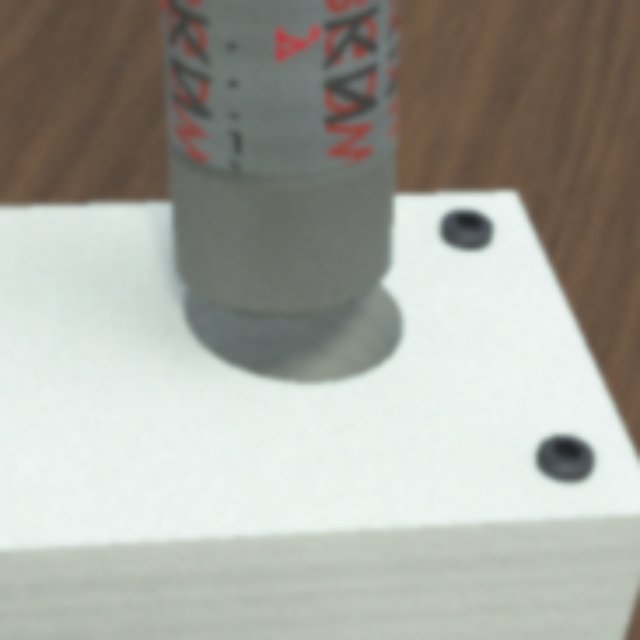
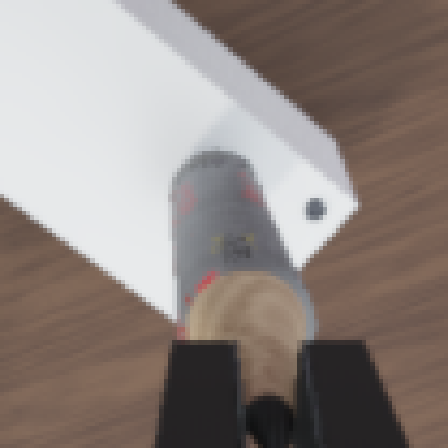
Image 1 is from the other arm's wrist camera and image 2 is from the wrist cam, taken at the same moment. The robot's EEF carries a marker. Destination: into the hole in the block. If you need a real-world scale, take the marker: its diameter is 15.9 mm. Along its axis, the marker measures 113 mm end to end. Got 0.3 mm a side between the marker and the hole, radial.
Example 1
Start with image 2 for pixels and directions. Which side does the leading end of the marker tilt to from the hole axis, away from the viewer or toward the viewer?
away
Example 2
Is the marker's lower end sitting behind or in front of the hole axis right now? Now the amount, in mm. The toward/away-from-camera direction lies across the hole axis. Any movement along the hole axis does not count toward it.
in front, 1 mm
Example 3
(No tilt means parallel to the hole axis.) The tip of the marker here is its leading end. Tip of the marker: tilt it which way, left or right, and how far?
2° to the right
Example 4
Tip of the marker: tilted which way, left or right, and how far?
2° to the left
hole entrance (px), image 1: (293, 314)
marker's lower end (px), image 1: (283, 270)
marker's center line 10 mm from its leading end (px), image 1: (282, 139)
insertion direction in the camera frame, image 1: [-0.09, 0.64, 0.76]
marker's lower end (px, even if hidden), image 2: (214, 195)
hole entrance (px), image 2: (216, 194)
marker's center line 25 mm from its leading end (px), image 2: (221, 227)
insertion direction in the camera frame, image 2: [0.00, -0.55, 0.84]
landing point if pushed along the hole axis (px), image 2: (213, 188)
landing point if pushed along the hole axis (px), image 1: (278, 310)
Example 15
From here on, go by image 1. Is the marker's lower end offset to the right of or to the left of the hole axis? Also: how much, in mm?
left, 1 mm
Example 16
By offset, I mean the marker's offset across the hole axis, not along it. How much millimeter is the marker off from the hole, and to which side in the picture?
1 mm to the left
